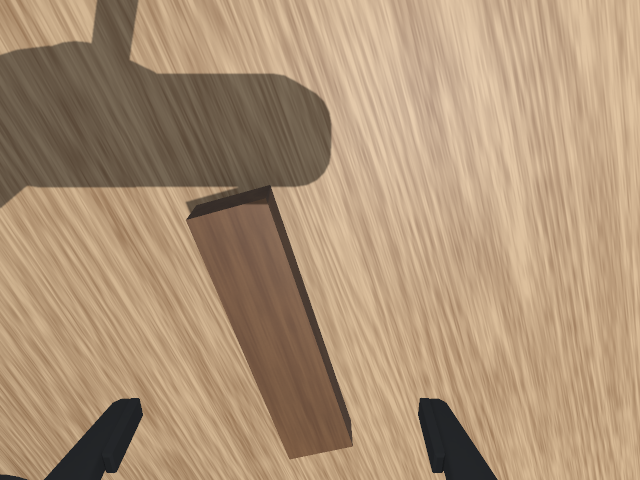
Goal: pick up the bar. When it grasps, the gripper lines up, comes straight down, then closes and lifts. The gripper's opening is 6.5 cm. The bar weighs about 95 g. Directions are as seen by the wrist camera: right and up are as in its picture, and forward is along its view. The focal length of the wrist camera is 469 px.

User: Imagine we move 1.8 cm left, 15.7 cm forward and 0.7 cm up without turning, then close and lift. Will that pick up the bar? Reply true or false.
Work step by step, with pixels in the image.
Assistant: Open fingertips: (214, 295) and (328, 295)
Their height above the table: 0.8 cm
Way in: clear.
The fingers overlap it by 1.3 cm from their tips.
Width at the pads: 4.4 cm
Once gripped, the pads press on it about 15° from head-on.
Weight: about 95 g
Center of mass: (280, 335), 2.7 cm horizontally from the middle of where it's gripped
The pads can hold that.
Answer: true
